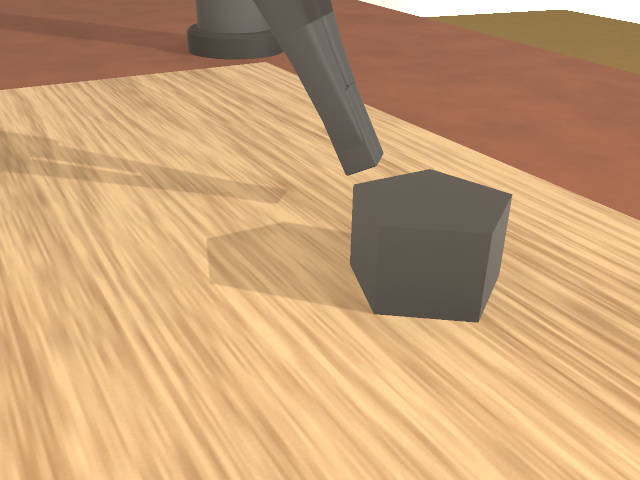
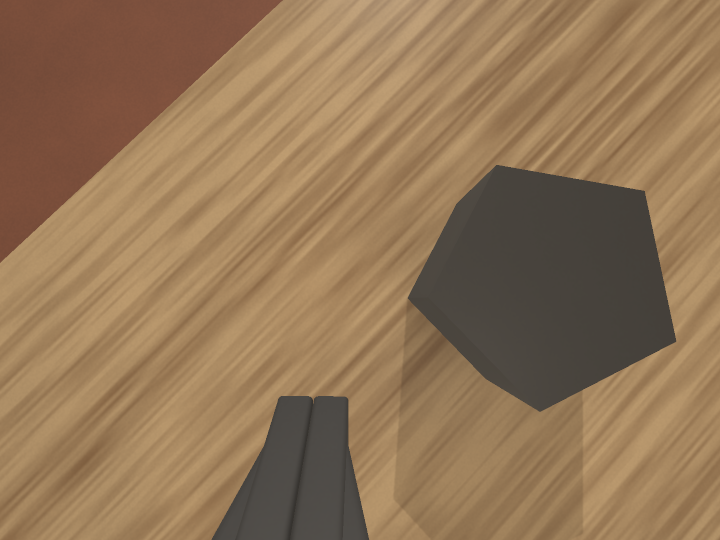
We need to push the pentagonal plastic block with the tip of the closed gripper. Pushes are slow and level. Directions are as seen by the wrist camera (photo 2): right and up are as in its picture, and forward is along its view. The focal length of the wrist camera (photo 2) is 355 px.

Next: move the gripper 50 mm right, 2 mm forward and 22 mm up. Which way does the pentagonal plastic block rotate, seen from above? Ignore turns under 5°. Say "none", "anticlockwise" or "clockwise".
anticlockwise

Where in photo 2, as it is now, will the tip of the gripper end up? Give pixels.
(516, 326)

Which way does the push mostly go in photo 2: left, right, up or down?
right

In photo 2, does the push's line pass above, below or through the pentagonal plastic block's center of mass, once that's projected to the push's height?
Below it
